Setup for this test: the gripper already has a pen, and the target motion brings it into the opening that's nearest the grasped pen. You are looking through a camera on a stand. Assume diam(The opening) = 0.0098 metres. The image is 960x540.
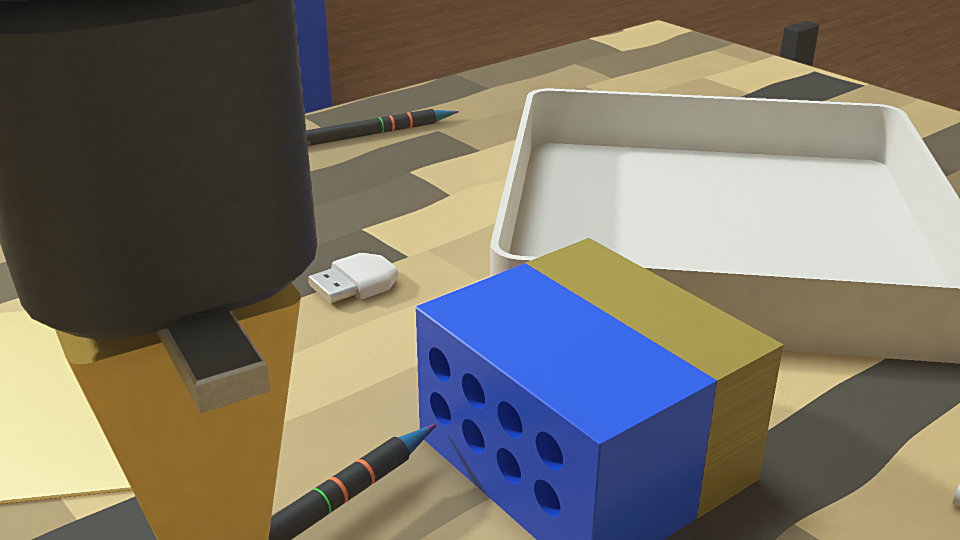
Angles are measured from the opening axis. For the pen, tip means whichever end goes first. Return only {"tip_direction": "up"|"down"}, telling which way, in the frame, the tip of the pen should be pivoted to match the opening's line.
{"tip_direction": "down"}

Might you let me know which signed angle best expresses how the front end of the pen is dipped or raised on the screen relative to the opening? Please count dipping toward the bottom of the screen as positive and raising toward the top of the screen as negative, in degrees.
-7°

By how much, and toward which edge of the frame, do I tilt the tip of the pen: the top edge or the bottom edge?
7° toward the bottom edge

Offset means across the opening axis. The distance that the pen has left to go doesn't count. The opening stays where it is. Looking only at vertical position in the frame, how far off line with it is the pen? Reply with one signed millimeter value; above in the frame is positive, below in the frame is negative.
-3.4 mm

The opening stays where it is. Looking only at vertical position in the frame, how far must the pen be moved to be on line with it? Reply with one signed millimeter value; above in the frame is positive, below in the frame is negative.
+3.4 mm

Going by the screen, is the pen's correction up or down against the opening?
The correction is up on the screen.

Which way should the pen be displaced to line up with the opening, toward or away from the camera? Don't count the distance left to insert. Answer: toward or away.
toward

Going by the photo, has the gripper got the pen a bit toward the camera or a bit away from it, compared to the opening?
A bit away from the camera, 3.2 mm.

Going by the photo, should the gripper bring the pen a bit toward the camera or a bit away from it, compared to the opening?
A bit toward the camera, 3.2 mm.

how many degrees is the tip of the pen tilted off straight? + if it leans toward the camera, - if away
-8°
